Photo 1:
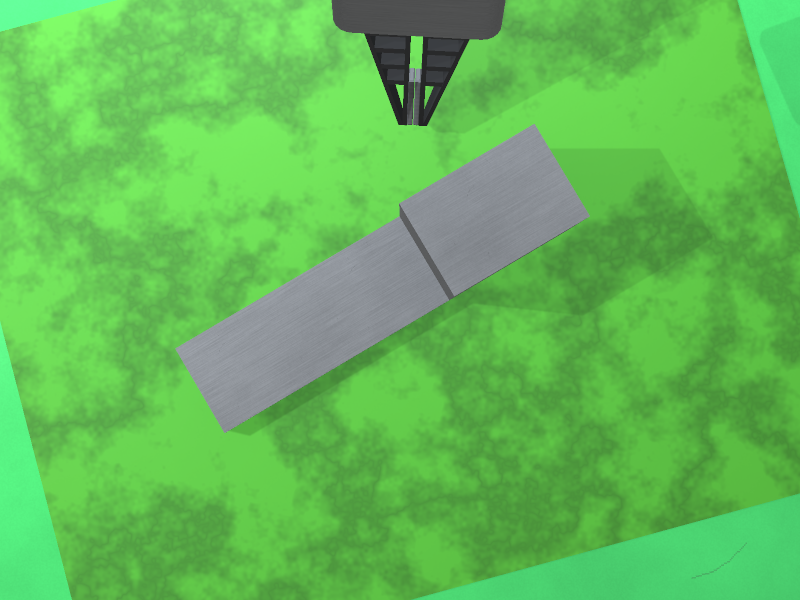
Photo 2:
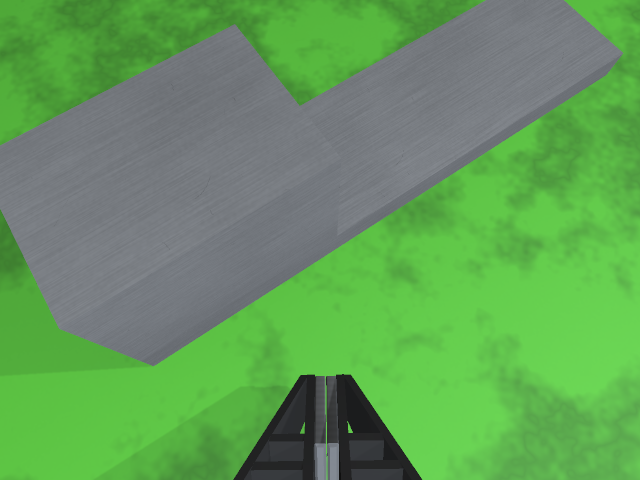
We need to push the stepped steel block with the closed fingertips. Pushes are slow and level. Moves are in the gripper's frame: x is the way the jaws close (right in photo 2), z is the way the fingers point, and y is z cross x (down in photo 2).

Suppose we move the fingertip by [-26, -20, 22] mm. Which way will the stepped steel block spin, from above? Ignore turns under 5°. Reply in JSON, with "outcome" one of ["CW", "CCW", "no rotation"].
{"outcome": "CW"}

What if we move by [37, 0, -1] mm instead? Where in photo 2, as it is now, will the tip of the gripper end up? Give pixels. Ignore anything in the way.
[493, 395]

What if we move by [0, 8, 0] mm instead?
[326, 418]
